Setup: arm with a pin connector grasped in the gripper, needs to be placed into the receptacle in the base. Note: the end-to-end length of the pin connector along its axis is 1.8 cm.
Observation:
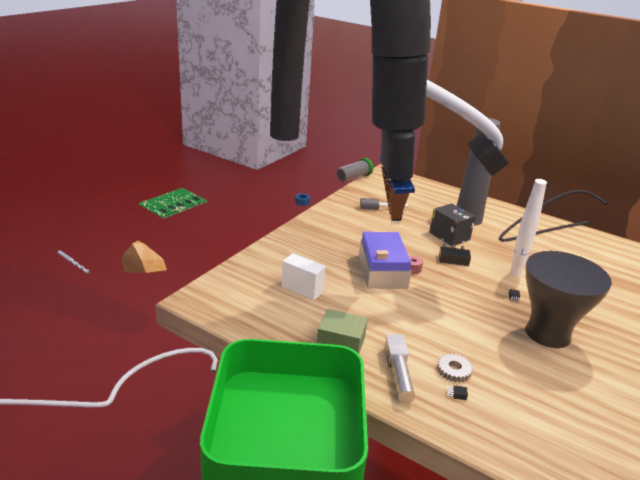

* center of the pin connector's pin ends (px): (394, 224)
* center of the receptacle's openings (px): (382, 252)
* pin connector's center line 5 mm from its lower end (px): (395, 220)
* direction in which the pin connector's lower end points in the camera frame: [-0.10, 0.82, 0.57]
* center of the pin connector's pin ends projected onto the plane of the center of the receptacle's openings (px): (390, 252)
